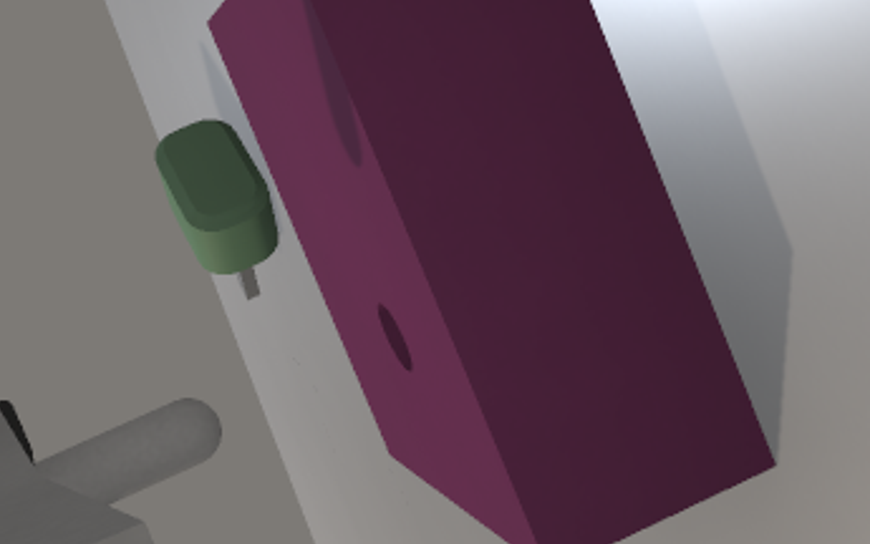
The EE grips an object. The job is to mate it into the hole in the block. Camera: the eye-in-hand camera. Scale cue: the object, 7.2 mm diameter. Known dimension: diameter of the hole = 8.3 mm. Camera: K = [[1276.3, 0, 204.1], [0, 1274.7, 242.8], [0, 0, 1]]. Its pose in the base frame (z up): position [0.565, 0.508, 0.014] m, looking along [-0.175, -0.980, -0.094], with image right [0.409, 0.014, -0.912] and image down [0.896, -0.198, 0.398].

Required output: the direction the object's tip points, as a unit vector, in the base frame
[0.00, 0.00, -1.00]
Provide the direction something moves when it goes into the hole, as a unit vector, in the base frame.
[0.00, 0.00, -1.00]
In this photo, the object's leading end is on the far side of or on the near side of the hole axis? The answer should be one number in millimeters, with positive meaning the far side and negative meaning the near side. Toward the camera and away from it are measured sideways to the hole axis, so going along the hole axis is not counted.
0
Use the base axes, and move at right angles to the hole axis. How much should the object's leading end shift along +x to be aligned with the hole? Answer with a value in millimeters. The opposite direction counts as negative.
0
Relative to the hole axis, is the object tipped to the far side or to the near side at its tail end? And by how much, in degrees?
0 deg
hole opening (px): (394, 337)
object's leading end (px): (218, 418)
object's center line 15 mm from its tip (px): (89, 476)
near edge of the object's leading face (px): (219, 418)
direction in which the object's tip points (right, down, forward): [0.91, -0.40, 0.10]
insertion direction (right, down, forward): [0.91, -0.40, 0.09]
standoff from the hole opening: 21 mm
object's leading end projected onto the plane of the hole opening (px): (395, 338)
